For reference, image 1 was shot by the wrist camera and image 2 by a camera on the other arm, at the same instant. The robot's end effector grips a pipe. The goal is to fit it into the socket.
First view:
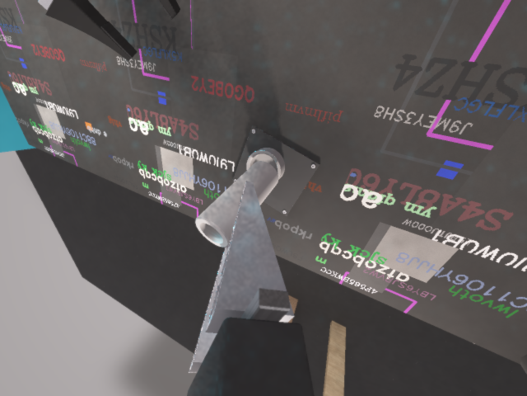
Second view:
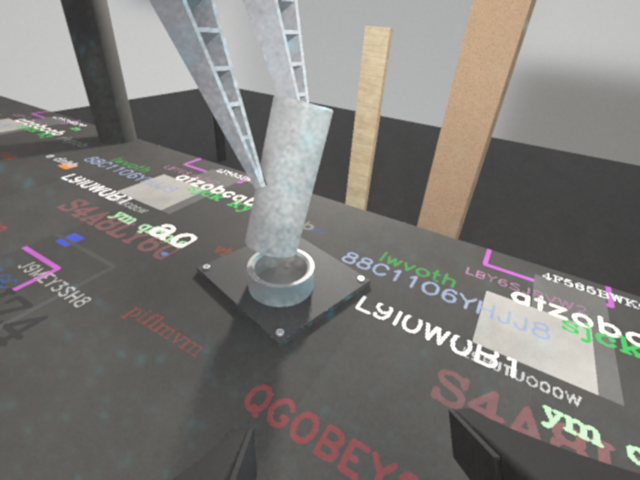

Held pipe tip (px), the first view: (264, 174)
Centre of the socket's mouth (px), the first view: (262, 169)
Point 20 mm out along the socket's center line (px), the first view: (256, 174)
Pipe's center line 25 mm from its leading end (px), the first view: (254, 186)
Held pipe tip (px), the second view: (271, 245)
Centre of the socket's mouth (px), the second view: (281, 264)
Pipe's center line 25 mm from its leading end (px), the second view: (279, 212)
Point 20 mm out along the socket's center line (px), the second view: (281, 241)
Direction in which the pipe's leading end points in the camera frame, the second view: [-0.25, 0.91, 0.34]
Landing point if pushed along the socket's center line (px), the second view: (271, 260)
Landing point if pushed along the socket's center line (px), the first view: (268, 171)
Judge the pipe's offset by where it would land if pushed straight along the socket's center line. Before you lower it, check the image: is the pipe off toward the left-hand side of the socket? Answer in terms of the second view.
Yes
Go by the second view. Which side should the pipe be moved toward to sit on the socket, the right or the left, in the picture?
right
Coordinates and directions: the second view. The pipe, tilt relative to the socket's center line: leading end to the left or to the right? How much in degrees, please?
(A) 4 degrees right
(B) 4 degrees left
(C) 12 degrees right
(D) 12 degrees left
D
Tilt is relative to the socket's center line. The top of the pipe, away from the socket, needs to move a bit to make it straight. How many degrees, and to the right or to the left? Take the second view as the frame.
12° to the left
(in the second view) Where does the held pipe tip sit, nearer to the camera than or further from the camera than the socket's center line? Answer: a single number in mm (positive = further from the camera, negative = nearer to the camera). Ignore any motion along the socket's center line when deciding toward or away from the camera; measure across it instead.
5.5
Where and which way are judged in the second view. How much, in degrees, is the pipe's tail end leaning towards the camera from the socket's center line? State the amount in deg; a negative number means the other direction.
-11
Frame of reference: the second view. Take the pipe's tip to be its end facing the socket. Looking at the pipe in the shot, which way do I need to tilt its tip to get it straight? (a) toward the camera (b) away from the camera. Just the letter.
b
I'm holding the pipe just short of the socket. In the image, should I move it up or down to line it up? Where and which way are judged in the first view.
up
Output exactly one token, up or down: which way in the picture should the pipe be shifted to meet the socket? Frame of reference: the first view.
up
